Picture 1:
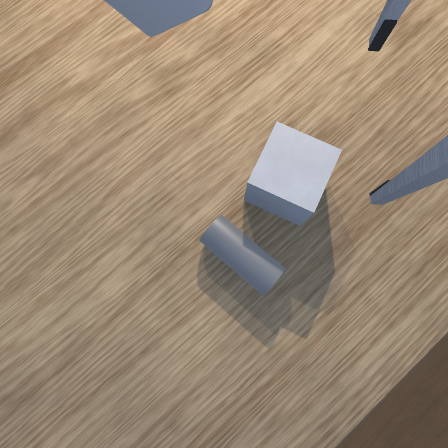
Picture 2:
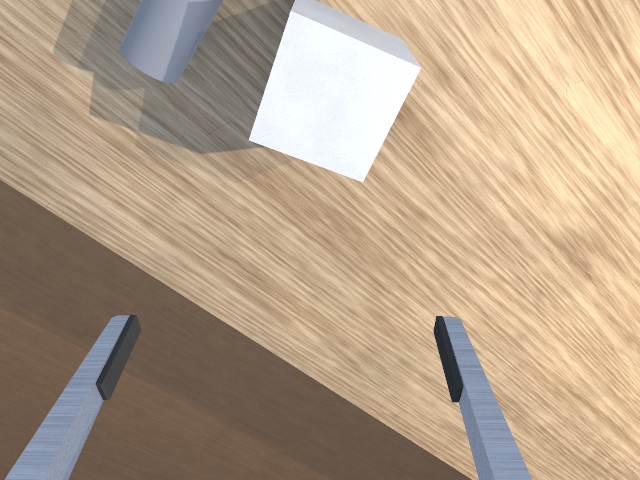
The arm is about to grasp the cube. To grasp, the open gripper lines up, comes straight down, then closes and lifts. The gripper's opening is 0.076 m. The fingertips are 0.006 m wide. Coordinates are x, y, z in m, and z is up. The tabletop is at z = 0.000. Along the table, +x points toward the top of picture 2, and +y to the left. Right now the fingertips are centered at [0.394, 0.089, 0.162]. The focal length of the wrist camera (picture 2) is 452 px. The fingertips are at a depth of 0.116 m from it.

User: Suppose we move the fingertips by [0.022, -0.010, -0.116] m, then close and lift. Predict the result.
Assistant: It's held firmly, and lifts cleanly.
